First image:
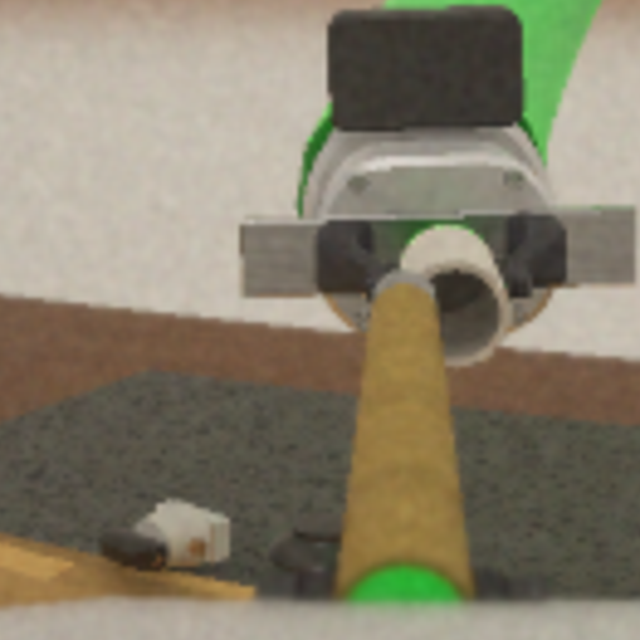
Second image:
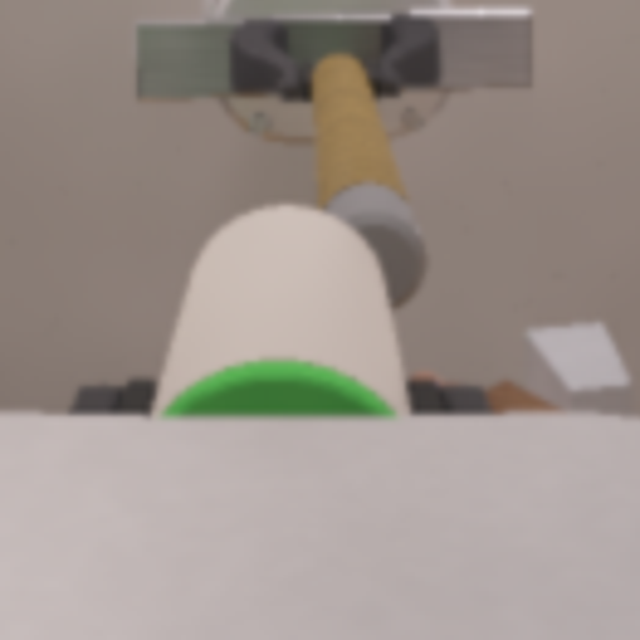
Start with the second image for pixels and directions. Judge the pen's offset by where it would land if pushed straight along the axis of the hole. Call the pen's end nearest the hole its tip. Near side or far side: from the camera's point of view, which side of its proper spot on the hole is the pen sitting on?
Near side

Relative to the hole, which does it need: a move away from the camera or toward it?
away

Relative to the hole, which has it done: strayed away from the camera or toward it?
toward

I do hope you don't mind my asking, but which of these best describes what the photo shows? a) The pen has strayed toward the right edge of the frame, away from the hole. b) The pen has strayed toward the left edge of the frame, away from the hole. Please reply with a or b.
a
